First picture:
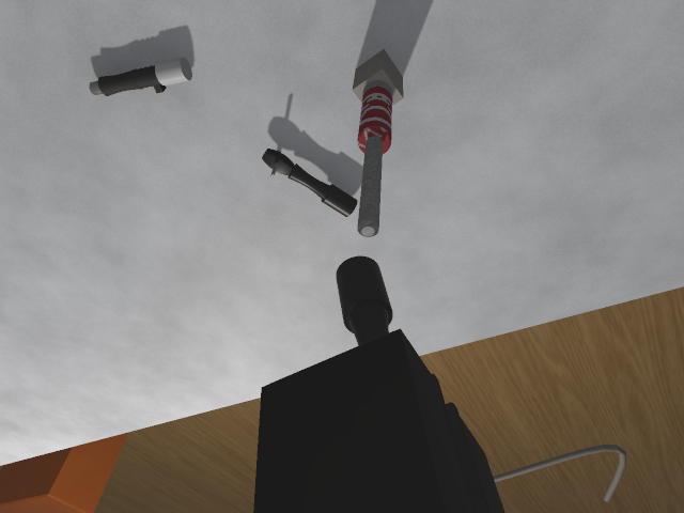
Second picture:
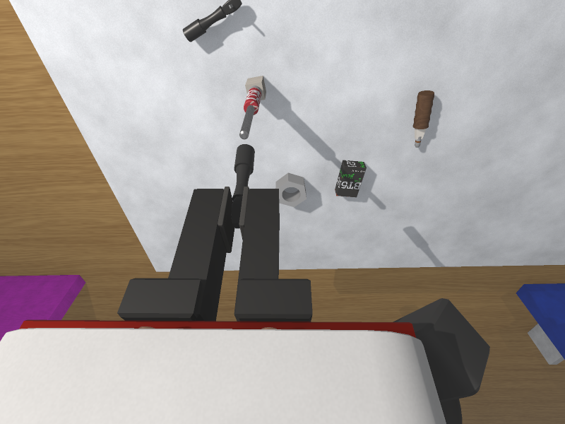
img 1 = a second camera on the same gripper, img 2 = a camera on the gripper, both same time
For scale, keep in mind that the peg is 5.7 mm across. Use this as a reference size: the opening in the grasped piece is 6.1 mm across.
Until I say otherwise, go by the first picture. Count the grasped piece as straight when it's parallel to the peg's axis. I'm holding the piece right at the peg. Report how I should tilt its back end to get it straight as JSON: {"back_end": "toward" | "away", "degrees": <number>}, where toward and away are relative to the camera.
{"back_end": "away", "degrees": 7.3}
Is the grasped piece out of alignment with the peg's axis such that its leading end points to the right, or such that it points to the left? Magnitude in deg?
left, 11.2°
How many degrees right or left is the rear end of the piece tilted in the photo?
11.2° right.
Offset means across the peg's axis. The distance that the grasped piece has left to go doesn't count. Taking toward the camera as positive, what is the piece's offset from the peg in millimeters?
2.9 mm
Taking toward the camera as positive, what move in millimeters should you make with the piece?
-2.9 mm
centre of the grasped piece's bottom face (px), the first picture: (357, 273)
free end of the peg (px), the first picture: (368, 231)
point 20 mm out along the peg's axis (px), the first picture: (364, 286)
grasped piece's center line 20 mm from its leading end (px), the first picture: (372, 335)
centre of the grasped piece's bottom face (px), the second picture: (245, 150)
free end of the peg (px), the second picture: (243, 136)
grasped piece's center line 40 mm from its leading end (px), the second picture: (239, 208)
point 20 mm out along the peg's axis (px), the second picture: (239, 151)
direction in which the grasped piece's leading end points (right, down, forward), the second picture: [0.00, -0.80, 0.60]
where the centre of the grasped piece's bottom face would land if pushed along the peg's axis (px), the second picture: (249, 136)
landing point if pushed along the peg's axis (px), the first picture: (362, 222)
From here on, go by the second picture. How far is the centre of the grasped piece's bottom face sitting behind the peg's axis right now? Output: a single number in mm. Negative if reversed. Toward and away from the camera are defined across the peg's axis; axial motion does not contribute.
-1.0
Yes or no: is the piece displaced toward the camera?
Yes
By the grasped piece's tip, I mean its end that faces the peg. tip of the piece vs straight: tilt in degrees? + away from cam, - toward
-12.5°
